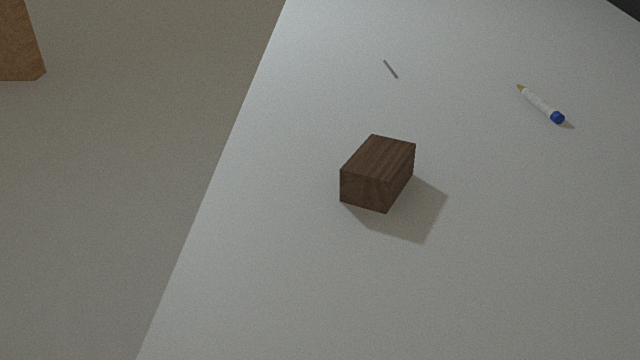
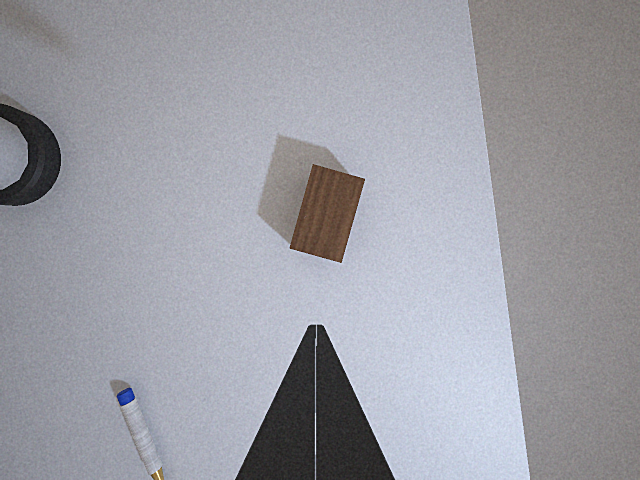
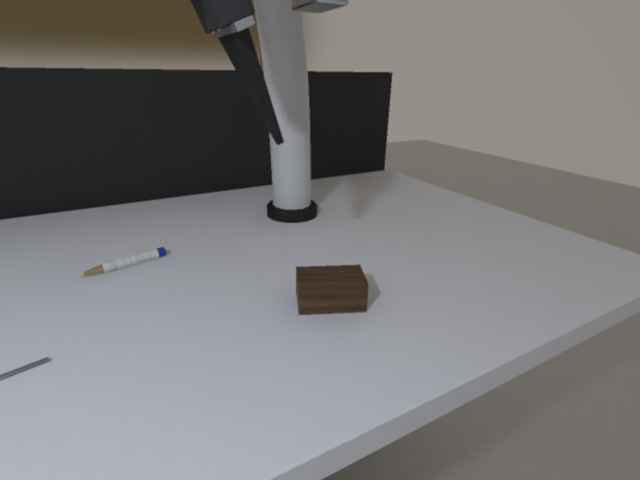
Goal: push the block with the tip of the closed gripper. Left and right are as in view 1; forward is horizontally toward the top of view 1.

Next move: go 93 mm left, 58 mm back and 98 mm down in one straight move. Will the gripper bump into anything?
No
